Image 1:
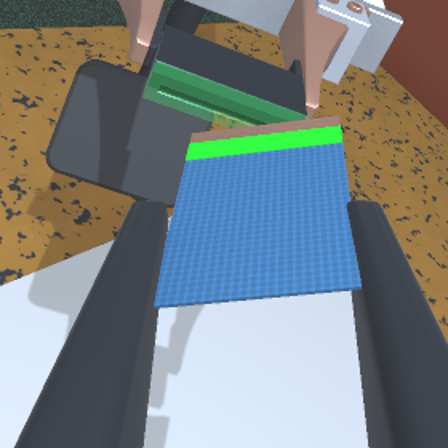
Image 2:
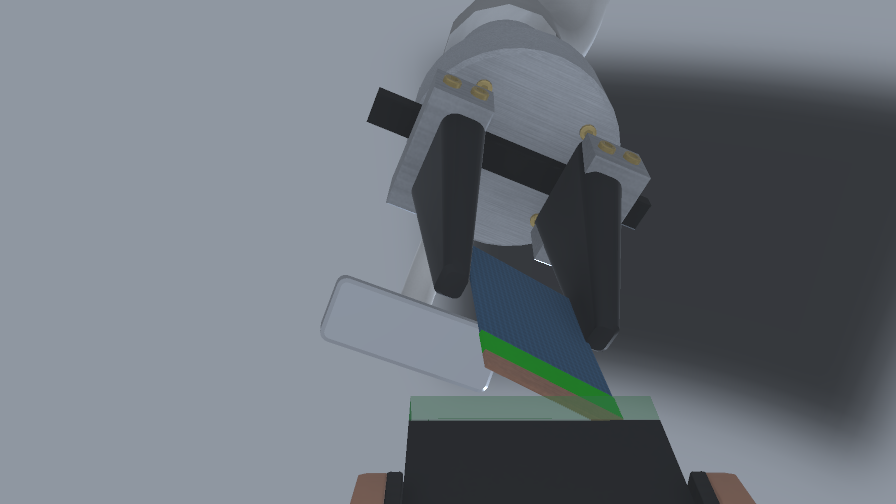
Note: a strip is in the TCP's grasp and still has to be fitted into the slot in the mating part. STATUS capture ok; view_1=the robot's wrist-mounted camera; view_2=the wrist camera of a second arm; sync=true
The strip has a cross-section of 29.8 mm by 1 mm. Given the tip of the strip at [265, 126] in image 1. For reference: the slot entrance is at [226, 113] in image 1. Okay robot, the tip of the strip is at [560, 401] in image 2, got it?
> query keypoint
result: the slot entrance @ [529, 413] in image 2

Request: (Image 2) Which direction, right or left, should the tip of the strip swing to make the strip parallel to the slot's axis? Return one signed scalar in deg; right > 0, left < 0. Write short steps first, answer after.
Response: Tip at [560, 401]
30 mm back along its center line: [530, 309]
If it were straight, that would be at [538, 306]
The difference has a component of 9.1 px left
At about 4.83 px/mm, that's 9.1 / 4.83 = 1.9 mm
Its rear end leans asin(1.9 / 30) = 4° that way, so its tip points right
So: -4

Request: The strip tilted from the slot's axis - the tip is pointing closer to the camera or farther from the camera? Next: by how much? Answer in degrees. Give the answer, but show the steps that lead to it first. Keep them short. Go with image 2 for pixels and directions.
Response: Tip at [560, 401]
30 mm back along its center line: [530, 309]
If it were straight, that would be at [538, 306]
The difference has a component of 1.3 px farther from the camera
At about 4.05 px/mm, that's 1.3 / 4.05 = 0.3 mm
Its rear end leans asin(0.3 / 30) = 1° that way, so its tip points closer to the camera
So: closer, 1°

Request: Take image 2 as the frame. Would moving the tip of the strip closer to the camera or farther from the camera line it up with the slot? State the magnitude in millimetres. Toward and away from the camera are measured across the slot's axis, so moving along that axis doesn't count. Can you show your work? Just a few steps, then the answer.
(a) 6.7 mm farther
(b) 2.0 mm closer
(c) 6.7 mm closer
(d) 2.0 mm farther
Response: Image 2: tip at [560, 401], slot at [529, 413]
Image 1: tip at [265, 126], slot at [226, 113]
Let g be the gap along the axis, d the offset away from image 2's camera, and s the offset to the right in image 2
s ≈ 5.2 mm
In image 2 it looks 1.2 mm out along the axis: 0.66 g - 0.75 d + 0.03 s = 1.2
In image 1 it looks 7.9 mm across the axis (right is positive): 0.51 d + 0.86 s = 7.9
Solving: g = 9.2 mm, d = 6.7 mm
So: c

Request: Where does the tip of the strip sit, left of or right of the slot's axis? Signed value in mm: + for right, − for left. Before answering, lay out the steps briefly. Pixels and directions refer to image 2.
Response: Tip at [560, 401], slot at [529, 413]
Gap along the axis ≈ 9.3 mm
Pushed straight in, it lands at [569, 441]
Its miss has a component of 34.0 px right
Scale that way ≈ 6.56 px/mm
Offset = 34.0 / 6.56 = 5.2 mm
So: +5.2

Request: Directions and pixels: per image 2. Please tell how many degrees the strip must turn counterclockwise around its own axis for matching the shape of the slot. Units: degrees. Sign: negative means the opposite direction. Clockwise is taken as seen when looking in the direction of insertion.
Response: -32

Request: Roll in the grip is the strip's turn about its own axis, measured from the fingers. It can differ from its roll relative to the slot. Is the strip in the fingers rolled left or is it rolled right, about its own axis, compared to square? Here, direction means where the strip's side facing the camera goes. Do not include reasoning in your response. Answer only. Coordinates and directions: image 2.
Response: right
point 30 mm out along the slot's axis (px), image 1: [220, 202]
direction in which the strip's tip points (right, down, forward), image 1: [0.04, -0.42, 0.91]
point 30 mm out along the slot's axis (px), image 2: [512, 307]
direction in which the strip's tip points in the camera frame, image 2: [0.06, 0.44, -0.90]
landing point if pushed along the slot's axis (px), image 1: [264, 102]

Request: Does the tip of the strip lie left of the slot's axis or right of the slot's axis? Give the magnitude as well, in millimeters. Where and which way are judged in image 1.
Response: right, 8.1 mm

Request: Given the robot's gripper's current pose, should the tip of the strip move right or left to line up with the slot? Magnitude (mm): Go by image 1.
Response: left, 8.1 mm

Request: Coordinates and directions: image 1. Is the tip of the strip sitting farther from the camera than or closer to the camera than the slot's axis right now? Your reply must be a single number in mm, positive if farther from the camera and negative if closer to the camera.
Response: -2.8

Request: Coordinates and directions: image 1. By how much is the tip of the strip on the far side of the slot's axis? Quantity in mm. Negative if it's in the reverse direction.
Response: -2.8
